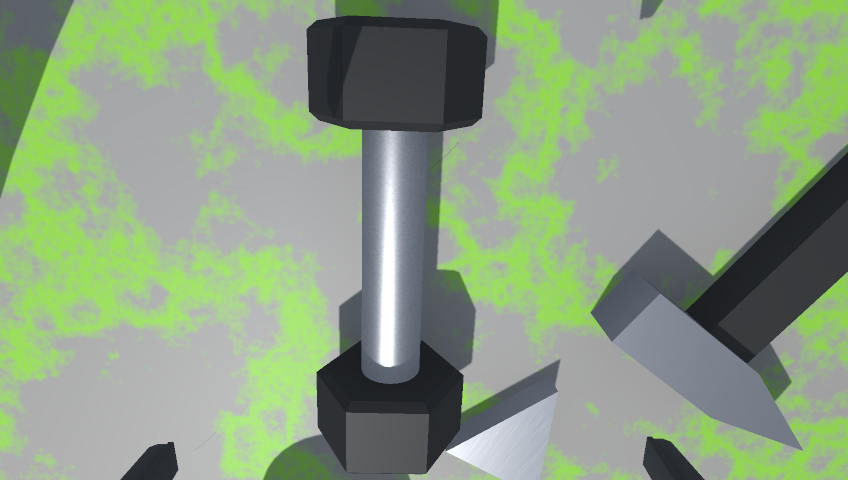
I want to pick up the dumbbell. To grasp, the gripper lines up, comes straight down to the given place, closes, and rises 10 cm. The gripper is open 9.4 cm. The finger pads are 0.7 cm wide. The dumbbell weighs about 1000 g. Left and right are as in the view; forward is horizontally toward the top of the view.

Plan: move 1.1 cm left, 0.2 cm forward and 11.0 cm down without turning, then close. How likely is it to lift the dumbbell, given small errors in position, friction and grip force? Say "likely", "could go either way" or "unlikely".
likely
